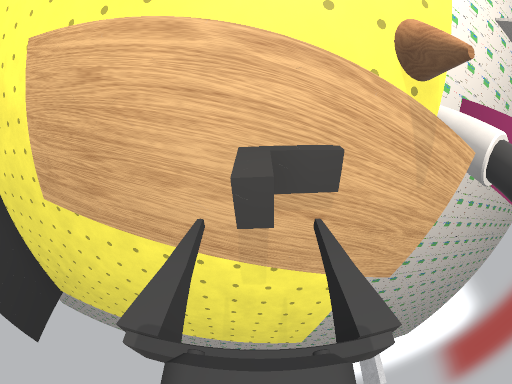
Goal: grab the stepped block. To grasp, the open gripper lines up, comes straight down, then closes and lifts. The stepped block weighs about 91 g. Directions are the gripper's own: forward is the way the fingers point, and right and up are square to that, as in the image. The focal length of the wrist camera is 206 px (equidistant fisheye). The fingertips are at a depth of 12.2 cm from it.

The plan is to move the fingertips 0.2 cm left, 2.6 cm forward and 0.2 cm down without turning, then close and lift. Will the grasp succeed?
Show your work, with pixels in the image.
Open fingertips: (210, 200) and (303, 200)
Their height above the table: 5.1 cm
Way in: clear.
The fingers overlap it by 0.7 cm from their tips.
Width at the pads: 2.7 cm
Once gripped, the pads press on it head-on.
Weight: about 91 g
Center of mass: (273, 178), 1.3 cm horizontally from the middle of where it's gripped
The pads can hold that.
Answer: Yes.

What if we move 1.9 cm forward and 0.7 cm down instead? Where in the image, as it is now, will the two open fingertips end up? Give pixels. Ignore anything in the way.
(211, 212) and (306, 212)

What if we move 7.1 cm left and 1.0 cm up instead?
(108, 206) and (194, 209)

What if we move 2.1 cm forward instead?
(210, 203) and (307, 203)

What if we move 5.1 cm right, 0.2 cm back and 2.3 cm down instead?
(285, 251) and (373, 245)

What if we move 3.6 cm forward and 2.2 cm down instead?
(217, 214) and (300, 214)

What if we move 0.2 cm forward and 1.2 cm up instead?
(201, 204) and (316, 204)

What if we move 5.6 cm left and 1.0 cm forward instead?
(134, 210) and (223, 212)
